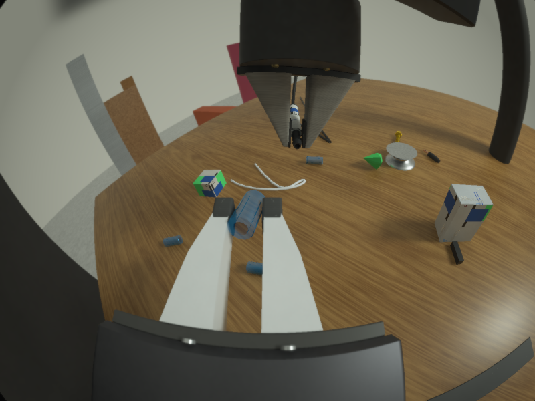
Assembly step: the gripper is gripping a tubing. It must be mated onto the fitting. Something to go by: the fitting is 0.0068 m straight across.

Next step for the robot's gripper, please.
Swing the tubing's back end 8 deg right and 14 deg to the far side, pivoting on its leading end. Move the tubing 24.4 mm right and 8.7 mm to the near side. Then push it straight on.
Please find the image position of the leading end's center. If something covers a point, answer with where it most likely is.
(255,200)
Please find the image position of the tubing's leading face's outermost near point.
(255,190)
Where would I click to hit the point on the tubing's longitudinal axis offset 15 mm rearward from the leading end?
(247,215)
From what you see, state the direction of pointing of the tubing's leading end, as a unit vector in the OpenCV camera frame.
[0.19, -0.49, 0.85]
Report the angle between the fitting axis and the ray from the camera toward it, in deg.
29
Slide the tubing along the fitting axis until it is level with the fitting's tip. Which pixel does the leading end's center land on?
(262,154)
